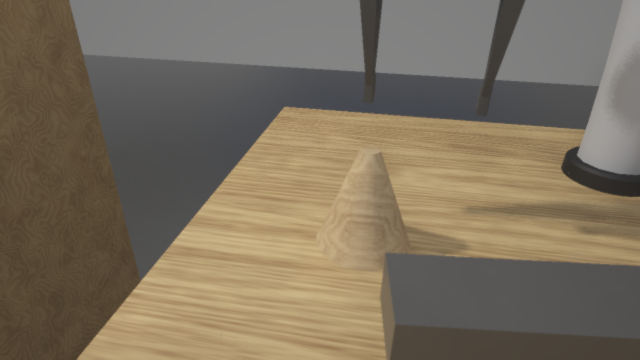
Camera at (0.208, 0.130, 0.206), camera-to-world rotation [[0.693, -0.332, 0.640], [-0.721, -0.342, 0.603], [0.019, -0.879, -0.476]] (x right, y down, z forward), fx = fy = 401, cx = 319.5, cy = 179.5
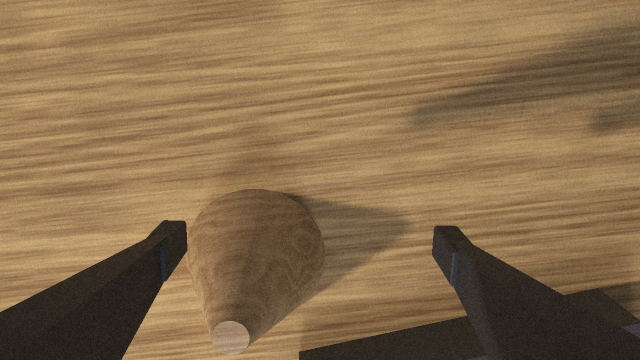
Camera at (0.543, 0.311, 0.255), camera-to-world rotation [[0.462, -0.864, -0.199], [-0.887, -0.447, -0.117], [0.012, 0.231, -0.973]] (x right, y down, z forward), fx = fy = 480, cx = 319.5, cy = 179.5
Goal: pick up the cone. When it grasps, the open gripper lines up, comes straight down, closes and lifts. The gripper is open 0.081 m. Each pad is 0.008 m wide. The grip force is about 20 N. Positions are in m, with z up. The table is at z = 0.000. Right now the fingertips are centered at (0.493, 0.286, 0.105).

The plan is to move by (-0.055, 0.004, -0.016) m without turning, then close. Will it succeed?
No.
